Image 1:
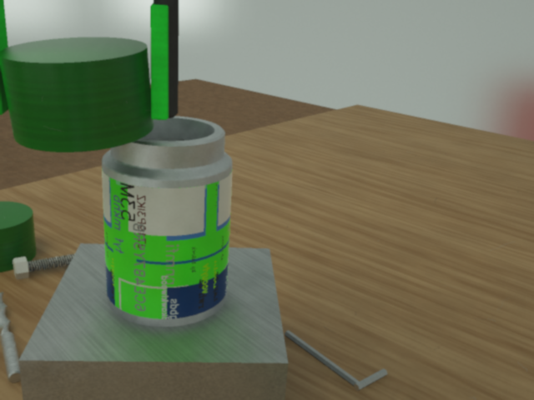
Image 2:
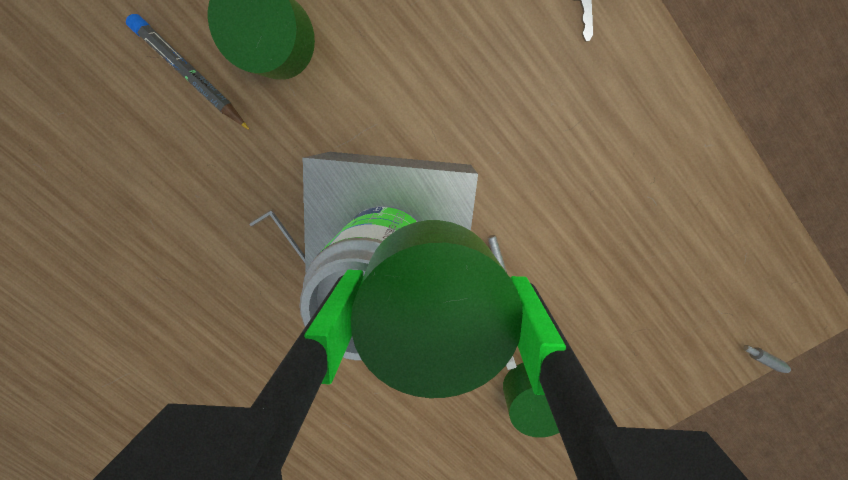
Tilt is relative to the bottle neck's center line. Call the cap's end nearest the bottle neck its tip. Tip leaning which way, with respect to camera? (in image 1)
Away from the camera.
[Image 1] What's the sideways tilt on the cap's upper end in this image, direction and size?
Left, 4.3°
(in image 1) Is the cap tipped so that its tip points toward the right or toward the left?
Its tip points toward the right.
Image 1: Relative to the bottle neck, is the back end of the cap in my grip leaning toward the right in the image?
No
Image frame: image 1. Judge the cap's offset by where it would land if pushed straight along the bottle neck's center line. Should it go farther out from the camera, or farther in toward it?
Farther out from the camera, 12.6 mm.
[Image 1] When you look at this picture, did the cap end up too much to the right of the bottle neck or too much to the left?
left
